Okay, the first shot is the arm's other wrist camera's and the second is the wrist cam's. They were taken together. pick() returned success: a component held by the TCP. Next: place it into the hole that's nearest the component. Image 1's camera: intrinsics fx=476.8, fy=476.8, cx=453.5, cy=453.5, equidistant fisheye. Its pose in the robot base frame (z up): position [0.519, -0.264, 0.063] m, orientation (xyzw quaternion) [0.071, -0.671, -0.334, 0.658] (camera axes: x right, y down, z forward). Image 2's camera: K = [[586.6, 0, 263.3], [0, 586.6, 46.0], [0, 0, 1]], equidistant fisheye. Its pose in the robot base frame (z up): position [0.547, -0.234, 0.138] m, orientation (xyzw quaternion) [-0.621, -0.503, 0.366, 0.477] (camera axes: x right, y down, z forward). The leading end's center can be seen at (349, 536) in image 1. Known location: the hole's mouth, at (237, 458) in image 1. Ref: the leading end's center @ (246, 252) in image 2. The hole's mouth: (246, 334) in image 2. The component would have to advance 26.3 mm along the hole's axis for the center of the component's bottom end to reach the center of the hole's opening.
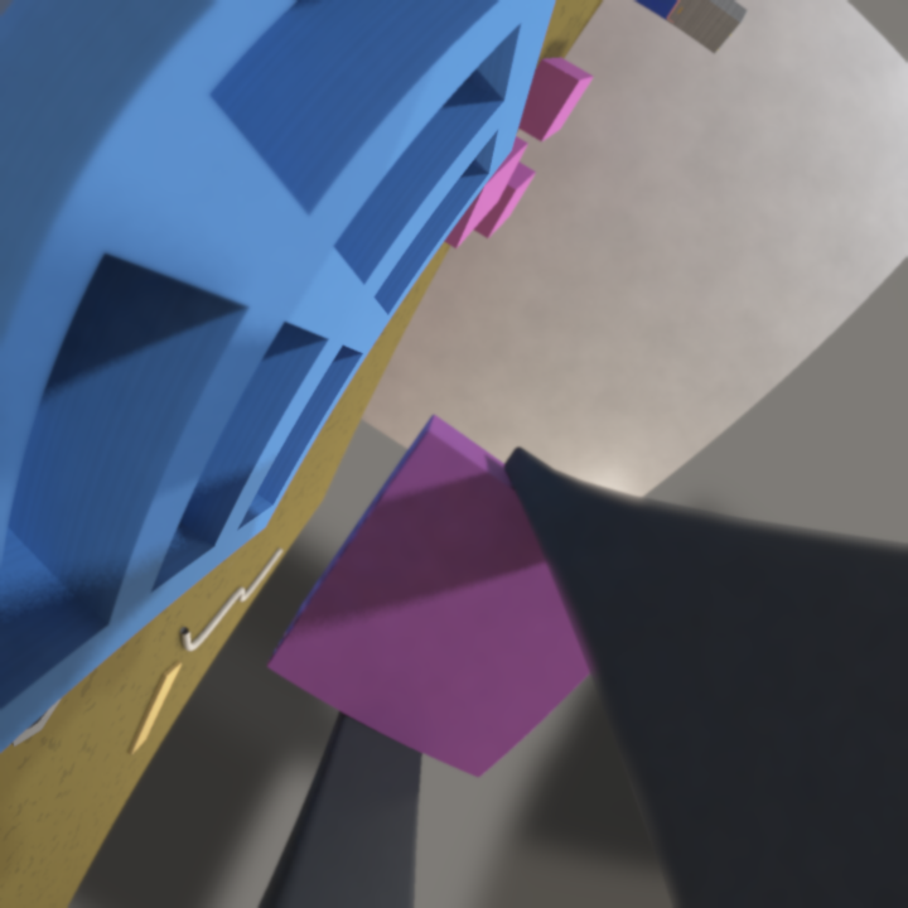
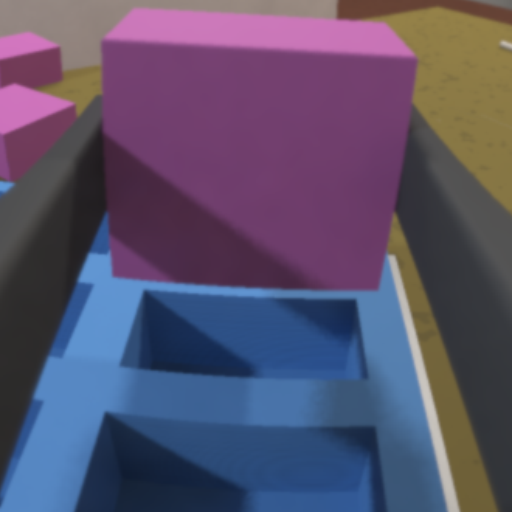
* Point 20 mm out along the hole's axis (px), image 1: (322, 516)
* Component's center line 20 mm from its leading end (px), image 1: (438, 594)
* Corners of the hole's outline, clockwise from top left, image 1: (284, 320), (329, 339), (214, 546), (150, 593)
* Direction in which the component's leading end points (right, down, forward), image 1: [-0.81, -0.57, -0.11]
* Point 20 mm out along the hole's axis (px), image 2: (247, 270)
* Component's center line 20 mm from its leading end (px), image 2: (251, 170)
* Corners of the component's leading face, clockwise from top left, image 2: (135, 212), (359, 224), (378, 291), (112, 278)
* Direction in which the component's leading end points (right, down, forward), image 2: [-0.06, 0.96, 0.26]
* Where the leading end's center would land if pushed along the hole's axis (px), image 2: (245, 338)
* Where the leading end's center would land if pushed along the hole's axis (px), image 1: (234, 459)

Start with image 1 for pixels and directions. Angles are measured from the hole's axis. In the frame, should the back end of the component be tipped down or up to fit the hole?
up

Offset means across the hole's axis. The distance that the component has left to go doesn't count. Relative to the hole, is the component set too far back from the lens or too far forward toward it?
Too far forward toward the lens, 1.6 mm.

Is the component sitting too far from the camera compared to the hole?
No

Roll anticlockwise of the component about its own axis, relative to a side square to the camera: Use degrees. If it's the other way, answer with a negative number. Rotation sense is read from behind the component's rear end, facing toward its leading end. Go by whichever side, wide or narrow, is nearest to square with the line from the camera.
23

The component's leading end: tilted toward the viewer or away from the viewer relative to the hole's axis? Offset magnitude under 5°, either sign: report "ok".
ok

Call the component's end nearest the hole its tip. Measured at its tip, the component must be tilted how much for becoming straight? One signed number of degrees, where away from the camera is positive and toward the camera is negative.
+2°

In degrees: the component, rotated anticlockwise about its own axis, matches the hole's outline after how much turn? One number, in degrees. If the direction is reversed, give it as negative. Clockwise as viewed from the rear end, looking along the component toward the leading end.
-2

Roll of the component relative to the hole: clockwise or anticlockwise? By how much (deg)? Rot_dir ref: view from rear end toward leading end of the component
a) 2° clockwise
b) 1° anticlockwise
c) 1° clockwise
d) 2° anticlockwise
d

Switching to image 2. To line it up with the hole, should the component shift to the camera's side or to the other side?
the other side
